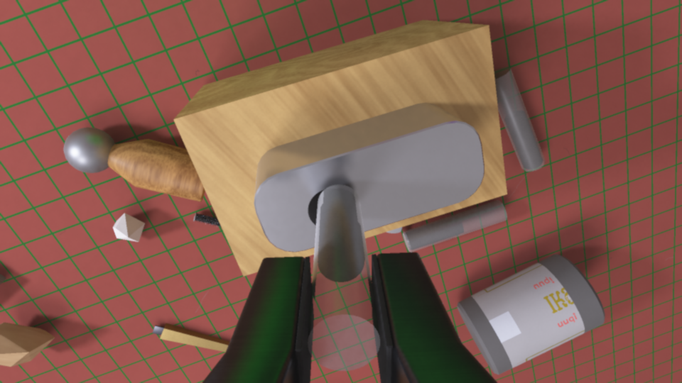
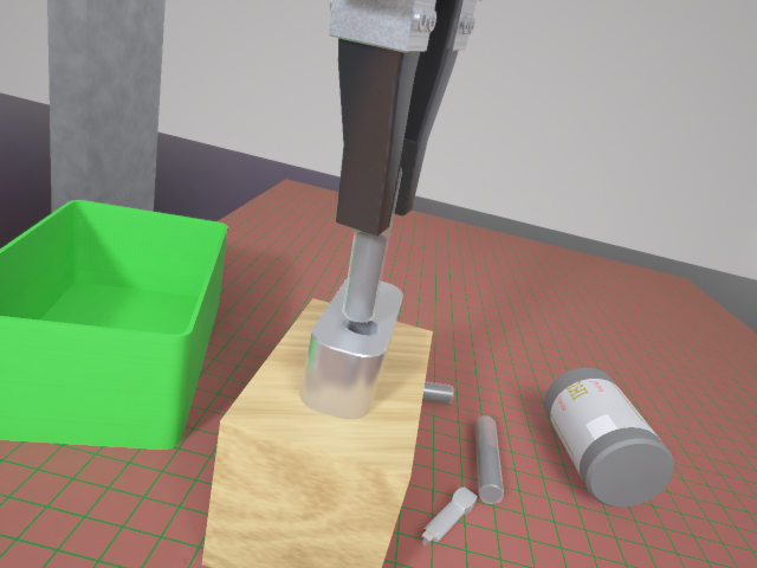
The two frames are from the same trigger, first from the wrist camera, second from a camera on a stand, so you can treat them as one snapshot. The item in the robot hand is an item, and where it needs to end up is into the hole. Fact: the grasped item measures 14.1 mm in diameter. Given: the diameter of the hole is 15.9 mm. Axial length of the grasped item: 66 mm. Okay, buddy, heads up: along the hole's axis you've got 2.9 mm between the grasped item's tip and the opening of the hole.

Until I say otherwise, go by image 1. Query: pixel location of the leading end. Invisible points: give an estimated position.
(338, 202)
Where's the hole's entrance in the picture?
(330, 209)
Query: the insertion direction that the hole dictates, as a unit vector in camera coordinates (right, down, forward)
[-0.15, -0.39, 0.91]
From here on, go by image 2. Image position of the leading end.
(358, 314)
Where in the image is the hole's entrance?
(361, 325)
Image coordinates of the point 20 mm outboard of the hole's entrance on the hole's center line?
(371, 283)
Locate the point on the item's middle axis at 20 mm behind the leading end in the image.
(365, 274)
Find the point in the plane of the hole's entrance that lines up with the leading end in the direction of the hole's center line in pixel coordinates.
(356, 320)
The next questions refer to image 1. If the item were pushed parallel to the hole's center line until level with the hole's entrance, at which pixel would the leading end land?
(337, 199)
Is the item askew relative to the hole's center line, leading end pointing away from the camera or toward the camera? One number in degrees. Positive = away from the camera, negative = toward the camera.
2.1
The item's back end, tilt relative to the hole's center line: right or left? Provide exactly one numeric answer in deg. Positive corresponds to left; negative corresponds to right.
7.1
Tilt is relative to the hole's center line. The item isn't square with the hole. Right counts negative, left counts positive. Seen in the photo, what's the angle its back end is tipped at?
7.1°
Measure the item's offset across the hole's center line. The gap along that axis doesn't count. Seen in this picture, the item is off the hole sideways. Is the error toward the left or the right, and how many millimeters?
Toward the right, 3.3 mm
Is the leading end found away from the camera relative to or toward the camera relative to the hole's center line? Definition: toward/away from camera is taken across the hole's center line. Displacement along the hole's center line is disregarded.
toward
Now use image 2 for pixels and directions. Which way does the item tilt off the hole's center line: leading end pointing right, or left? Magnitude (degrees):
2.7 deg right
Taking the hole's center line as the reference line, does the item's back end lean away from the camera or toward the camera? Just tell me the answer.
toward
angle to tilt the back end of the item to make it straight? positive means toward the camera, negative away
-6.9°
